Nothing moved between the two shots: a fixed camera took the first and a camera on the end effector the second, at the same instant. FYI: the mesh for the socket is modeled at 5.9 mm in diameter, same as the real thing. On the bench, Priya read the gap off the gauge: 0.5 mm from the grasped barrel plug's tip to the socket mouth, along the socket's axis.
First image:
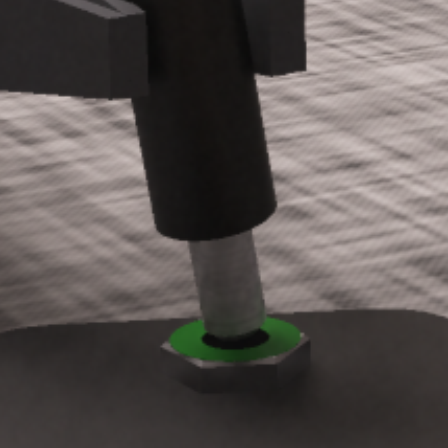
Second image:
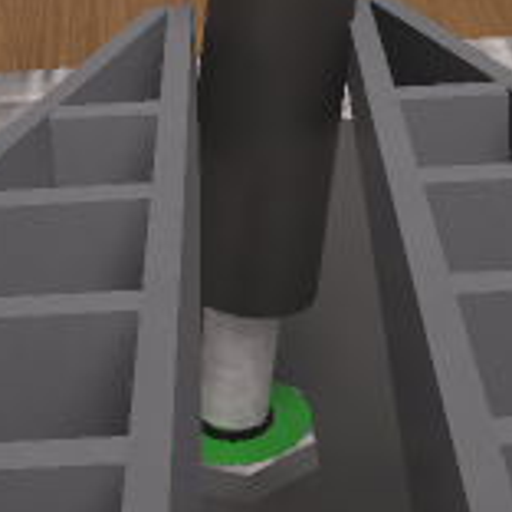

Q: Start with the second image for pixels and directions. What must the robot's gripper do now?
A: Swing the grasped barrel plug's tail end 10.1° to the left and 2.0° nearer to the camera, pivoting on its tip. Move the grasped barrel plug 0.6 mm further from the camera. Then guide it straight in.
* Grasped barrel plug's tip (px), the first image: (236, 329)
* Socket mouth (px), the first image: (235, 338)
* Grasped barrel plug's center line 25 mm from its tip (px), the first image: (188, 60)
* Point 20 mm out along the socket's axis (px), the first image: (230, 112)
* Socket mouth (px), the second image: (235, 419)
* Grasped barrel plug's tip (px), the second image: (229, 418)
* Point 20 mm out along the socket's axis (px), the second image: (218, 173)
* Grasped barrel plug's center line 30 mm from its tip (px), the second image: (277, 36)
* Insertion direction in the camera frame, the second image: [0.07, 0.96, 0.26]
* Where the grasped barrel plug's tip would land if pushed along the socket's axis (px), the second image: (229, 423)
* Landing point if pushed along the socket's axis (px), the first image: (237, 335)
